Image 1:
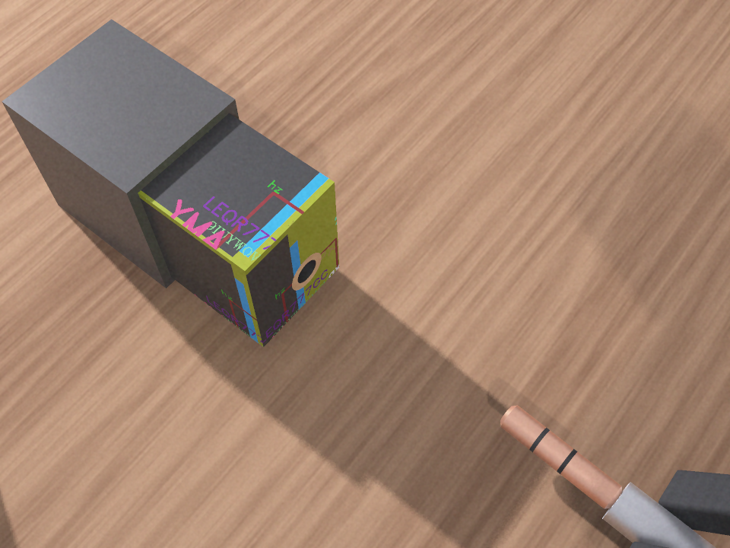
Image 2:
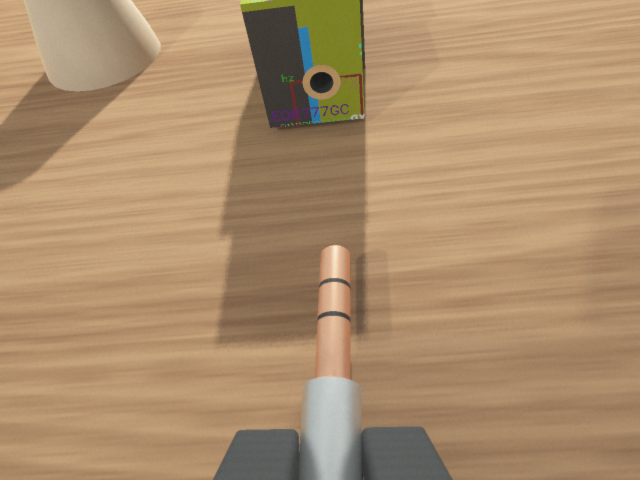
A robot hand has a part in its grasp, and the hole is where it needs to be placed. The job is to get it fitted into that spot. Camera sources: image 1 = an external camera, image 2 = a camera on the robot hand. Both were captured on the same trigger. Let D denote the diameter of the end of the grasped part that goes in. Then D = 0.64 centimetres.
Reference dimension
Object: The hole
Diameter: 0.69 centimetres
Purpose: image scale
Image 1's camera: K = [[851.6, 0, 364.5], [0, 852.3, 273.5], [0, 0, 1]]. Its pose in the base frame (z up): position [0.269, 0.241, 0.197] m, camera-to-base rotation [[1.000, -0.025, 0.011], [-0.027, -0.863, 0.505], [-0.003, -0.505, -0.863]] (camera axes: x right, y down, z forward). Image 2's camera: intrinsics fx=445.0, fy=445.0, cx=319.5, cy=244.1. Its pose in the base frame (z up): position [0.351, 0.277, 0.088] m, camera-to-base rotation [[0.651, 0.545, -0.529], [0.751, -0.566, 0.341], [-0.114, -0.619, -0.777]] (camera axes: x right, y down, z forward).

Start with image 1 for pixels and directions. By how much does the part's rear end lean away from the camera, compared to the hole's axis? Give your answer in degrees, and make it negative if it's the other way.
-1
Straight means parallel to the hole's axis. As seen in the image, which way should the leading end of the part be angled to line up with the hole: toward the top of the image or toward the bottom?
bottom
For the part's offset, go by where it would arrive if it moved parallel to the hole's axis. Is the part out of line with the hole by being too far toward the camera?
No
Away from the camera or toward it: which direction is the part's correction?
Toward the camera.
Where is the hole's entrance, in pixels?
(306, 271)
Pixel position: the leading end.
(506, 413)
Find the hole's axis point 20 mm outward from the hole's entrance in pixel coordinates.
(370, 316)
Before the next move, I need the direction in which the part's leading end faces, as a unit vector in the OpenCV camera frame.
[-0.75, -0.57, 0.34]
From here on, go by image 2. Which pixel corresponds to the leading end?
(335, 251)
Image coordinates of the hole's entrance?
(321, 82)
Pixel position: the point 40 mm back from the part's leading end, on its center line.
(330, 449)
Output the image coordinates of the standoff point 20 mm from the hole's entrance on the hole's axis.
(322, 124)
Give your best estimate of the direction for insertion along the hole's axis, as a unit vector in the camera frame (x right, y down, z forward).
[-0.01, -0.78, 0.62]
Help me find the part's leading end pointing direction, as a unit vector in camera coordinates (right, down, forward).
[0.04, -0.79, 0.62]
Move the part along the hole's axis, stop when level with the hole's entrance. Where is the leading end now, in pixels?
(328, 95)
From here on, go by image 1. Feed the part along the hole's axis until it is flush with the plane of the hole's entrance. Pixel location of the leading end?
(312, 276)
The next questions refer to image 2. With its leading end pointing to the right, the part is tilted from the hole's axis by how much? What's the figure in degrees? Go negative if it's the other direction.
3
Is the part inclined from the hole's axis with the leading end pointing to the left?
No
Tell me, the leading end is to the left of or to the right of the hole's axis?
Right
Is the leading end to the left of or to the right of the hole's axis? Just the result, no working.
Right
